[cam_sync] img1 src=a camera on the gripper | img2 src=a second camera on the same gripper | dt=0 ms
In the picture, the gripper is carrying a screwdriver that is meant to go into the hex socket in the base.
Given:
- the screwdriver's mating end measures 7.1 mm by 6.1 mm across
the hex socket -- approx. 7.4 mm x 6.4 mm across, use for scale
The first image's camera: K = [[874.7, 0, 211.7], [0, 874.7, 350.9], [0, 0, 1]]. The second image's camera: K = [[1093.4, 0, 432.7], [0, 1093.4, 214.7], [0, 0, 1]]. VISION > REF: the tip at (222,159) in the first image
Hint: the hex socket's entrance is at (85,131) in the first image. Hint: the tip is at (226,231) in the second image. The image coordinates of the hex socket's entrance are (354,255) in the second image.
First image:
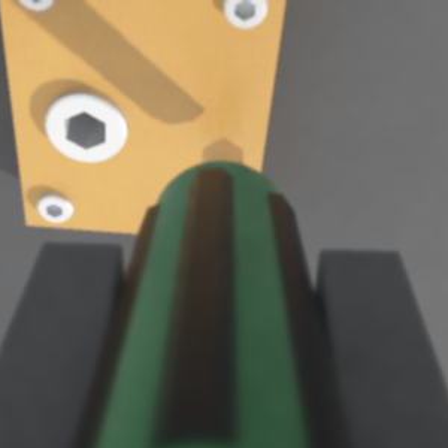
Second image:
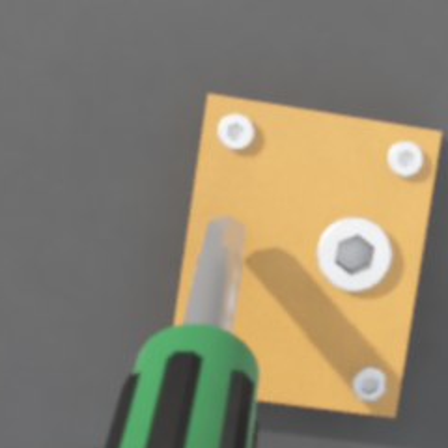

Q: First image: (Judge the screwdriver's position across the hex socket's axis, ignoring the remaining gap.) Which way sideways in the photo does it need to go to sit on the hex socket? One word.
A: left
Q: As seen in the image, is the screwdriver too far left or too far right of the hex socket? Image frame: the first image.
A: Too far right
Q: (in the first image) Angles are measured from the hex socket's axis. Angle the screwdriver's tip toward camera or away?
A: toward
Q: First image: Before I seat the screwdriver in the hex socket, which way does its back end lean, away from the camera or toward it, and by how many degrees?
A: Toward the camera, by 25 degrees.
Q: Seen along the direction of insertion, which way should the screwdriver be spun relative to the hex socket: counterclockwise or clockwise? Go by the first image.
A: It should be spun clockwise.
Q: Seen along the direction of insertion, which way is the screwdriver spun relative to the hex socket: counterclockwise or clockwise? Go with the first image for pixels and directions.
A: It's spun counterclockwise.
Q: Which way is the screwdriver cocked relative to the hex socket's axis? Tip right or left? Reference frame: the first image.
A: right
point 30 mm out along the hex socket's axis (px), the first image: (57,268)
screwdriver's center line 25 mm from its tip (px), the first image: (221,203)
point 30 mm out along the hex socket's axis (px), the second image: (365,281)
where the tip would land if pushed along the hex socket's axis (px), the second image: (227,229)
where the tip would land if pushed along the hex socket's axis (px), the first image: (223,148)
